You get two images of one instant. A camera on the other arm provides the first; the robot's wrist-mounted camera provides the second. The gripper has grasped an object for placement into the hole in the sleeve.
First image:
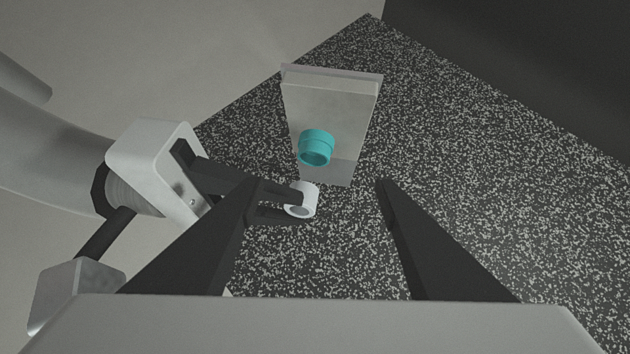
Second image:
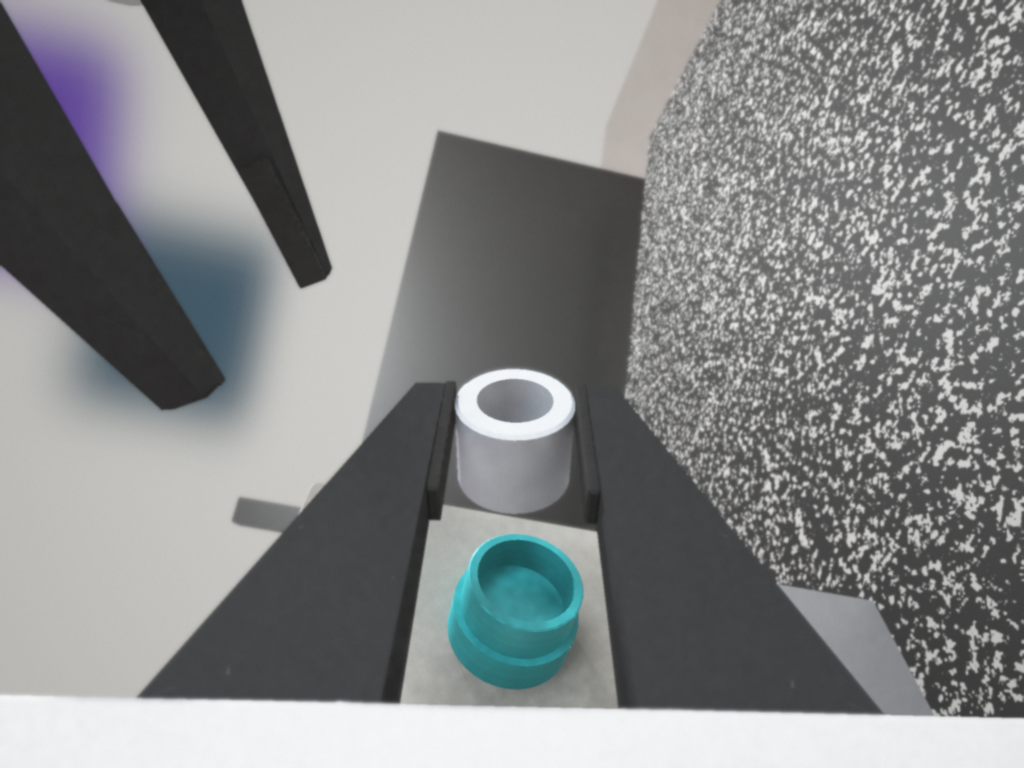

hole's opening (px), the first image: (313, 159)
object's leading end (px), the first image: (304, 189)
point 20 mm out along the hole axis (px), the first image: (309, 177)
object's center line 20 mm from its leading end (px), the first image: (299, 209)
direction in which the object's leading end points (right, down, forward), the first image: [0.16, -0.80, 0.57]
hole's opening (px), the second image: (526, 578)
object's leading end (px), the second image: (513, 473)
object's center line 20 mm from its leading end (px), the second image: (515, 406)
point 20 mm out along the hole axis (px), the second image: (543, 528)
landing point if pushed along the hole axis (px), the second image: (484, 574)
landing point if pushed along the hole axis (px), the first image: (311, 153)
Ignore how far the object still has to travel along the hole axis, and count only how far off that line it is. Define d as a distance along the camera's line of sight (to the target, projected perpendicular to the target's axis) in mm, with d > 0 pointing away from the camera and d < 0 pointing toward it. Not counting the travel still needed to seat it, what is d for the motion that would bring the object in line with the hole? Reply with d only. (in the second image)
4
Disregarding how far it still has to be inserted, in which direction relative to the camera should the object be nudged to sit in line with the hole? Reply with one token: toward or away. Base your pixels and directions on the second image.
away
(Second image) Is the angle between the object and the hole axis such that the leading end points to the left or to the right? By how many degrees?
right, 11 degrees
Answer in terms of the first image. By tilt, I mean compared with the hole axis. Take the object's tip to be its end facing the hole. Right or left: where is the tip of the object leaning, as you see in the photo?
right
